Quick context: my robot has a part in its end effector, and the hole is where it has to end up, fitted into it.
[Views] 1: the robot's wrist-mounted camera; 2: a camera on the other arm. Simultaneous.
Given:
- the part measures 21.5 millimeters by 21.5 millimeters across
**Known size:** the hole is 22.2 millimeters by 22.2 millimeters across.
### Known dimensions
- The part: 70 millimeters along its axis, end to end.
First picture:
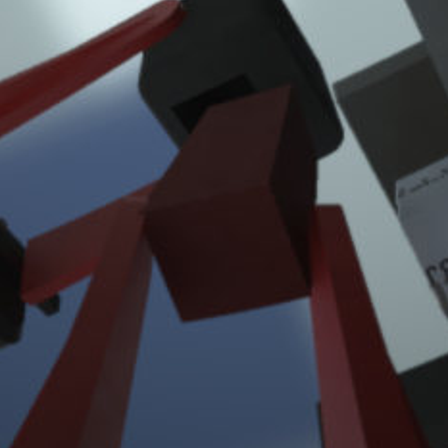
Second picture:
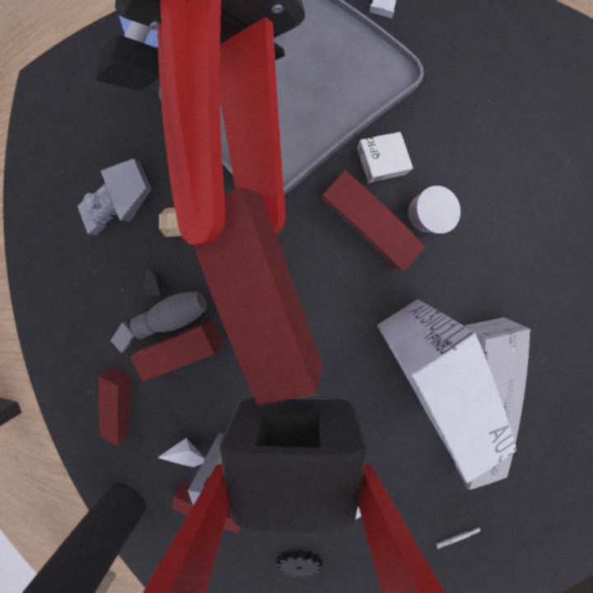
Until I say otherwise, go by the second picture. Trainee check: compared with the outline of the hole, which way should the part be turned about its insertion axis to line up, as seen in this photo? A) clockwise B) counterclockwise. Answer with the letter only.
B
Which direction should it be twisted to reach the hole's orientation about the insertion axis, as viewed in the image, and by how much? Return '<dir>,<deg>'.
counterclockwise,9
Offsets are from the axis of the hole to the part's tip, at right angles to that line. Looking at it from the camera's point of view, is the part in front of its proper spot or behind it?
behind
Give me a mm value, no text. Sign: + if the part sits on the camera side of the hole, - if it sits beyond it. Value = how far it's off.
-9.4
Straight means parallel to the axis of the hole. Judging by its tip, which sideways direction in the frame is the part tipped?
Right
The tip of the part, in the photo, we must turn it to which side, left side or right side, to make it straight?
left
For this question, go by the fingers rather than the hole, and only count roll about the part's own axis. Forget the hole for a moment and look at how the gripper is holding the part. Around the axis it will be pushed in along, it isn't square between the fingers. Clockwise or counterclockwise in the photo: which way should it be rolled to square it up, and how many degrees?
clockwise, 20 degrees
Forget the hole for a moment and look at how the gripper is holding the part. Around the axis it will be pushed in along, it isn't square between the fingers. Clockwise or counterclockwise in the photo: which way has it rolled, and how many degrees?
counterclockwise, 20 degrees
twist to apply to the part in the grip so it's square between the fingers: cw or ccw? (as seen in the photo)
cw
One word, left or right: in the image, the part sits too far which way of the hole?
right
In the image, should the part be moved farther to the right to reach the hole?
No
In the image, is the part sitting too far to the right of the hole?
Yes
